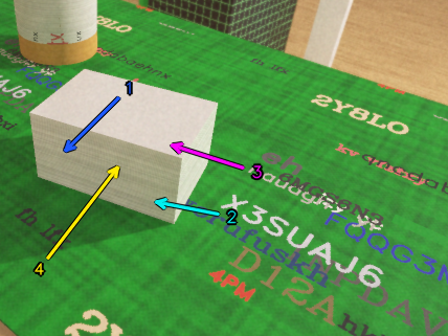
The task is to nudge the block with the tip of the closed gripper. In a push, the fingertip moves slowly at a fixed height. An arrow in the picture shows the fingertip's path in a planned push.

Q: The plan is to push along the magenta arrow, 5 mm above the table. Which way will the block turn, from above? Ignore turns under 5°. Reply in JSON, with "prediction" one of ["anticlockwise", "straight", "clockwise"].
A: {"prediction": "anticlockwise"}
